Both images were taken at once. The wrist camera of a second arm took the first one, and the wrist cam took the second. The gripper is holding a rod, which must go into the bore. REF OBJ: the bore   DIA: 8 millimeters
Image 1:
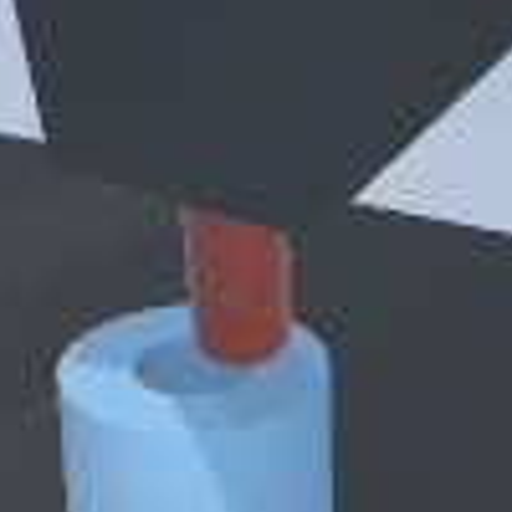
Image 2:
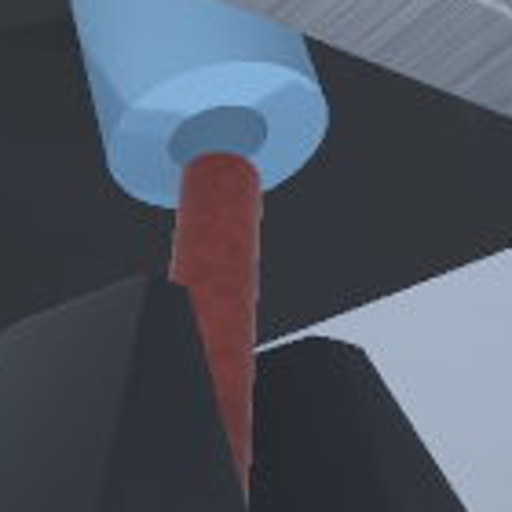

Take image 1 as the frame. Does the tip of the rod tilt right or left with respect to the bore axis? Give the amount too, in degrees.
Right, 1°
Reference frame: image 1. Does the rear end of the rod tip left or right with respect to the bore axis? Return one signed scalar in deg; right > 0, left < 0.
-1
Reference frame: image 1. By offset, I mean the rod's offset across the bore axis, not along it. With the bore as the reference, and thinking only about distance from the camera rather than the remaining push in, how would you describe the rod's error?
Further from the camera than the target
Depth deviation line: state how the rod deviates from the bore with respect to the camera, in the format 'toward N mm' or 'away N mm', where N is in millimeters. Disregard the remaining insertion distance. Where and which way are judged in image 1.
away 2.5 mm
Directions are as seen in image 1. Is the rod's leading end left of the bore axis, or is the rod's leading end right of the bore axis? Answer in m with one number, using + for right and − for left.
+0.0032
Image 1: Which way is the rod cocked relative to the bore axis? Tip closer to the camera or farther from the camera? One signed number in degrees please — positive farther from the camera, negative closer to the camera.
+21
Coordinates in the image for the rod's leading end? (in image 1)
(241, 328)
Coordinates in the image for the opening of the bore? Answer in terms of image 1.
(193, 365)
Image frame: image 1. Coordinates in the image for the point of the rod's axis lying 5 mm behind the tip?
(238, 276)
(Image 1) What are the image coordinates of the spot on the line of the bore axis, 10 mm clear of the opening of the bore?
(186, 226)
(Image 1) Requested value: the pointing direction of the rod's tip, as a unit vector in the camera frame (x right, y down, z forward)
[0.02, 0.71, 0.71]
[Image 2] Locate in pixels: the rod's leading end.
(221, 184)
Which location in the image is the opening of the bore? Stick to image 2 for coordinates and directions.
(218, 139)
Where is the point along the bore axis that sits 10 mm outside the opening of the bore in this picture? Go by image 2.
(248, 242)
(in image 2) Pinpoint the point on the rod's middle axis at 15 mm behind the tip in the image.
(210, 315)
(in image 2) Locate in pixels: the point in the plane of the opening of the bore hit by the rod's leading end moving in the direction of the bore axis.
(217, 171)
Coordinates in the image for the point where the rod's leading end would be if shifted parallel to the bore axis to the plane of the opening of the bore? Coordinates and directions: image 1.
(242, 345)
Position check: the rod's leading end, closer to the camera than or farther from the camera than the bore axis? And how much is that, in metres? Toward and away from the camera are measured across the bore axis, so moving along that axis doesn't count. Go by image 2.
Farther, 0.0040 m
